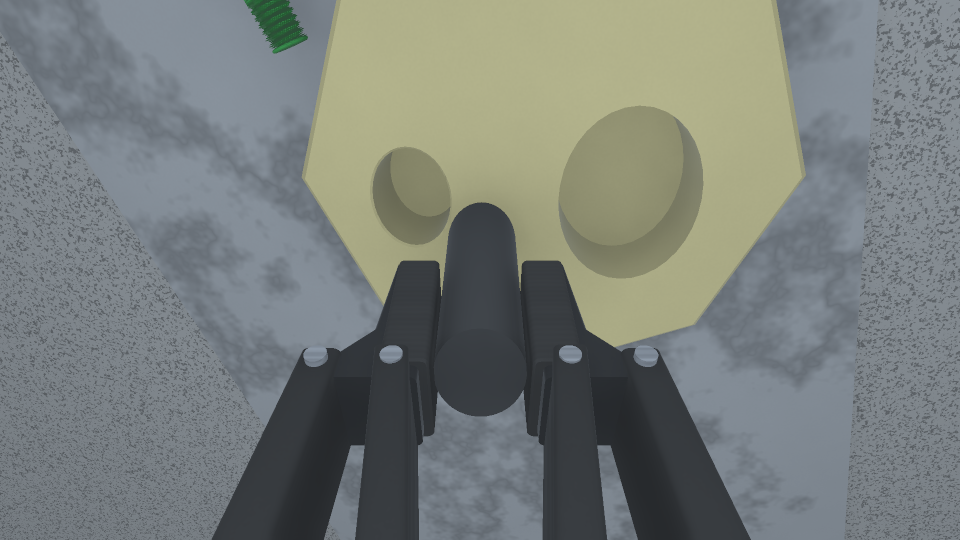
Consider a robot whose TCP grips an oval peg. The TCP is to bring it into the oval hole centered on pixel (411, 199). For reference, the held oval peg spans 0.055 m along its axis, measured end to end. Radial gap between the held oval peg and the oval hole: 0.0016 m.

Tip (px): (481, 243)
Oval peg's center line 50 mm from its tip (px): (480, 358)
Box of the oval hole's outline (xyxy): [372, 149, 450, 245]
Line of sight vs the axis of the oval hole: 25.7°
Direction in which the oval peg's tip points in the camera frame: [0.01, -0.59, 0.81]
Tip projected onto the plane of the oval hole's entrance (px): (482, 238)
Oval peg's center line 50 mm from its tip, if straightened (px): (461, 341)
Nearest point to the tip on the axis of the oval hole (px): (408, 203)
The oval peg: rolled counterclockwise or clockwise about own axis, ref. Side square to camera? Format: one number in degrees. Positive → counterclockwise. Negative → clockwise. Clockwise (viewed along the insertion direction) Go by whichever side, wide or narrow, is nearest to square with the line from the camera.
0.5
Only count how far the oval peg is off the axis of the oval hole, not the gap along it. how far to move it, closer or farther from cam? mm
closer, 4 mm
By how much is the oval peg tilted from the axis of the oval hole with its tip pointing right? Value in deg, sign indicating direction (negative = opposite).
-6.6
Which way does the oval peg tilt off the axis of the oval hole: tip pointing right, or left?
Left
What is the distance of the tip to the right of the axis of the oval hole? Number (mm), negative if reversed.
25
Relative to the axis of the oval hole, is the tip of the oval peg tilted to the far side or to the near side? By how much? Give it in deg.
Near side, 3.9°
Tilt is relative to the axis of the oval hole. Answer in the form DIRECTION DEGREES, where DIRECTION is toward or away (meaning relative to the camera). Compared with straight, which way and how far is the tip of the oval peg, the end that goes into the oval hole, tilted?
toward 3.9
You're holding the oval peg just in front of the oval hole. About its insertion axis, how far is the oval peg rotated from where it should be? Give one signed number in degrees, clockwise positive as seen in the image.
+2.5°
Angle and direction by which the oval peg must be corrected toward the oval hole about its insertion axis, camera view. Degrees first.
2.5° counterclockwise
